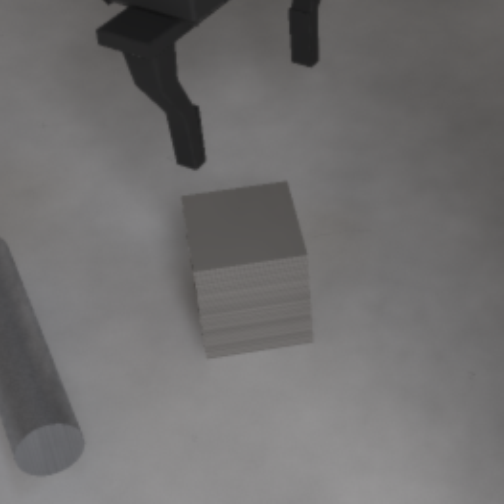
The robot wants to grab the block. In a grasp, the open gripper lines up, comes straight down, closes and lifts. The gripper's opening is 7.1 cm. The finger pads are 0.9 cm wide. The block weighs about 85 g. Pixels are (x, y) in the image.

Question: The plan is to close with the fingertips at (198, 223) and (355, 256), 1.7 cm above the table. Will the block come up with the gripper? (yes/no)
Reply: no
